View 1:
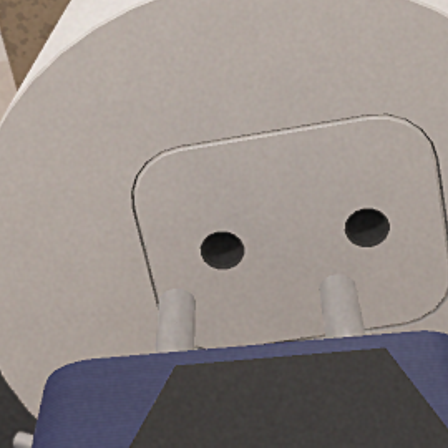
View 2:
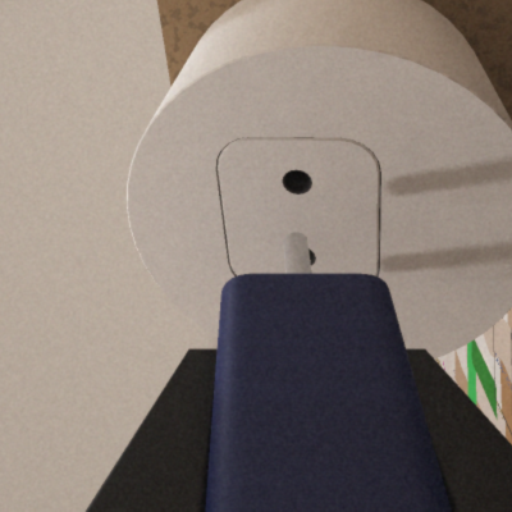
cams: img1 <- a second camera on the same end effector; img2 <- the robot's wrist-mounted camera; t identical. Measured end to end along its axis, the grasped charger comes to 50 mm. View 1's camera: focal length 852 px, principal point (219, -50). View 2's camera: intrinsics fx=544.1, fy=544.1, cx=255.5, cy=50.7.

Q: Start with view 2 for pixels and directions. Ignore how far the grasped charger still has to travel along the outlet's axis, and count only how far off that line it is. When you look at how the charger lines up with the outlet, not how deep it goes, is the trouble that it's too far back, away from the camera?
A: Yes
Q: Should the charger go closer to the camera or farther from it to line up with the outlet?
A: Closer
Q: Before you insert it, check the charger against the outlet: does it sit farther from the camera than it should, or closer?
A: Farther
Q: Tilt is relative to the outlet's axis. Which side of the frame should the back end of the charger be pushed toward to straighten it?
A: Left
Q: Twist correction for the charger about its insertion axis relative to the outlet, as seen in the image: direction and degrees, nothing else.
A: counterclockwise 5°
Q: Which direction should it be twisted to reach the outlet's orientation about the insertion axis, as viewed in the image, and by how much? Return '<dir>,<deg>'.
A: counterclockwise,5
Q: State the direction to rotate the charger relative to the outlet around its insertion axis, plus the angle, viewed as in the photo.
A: counterclockwise, 5°
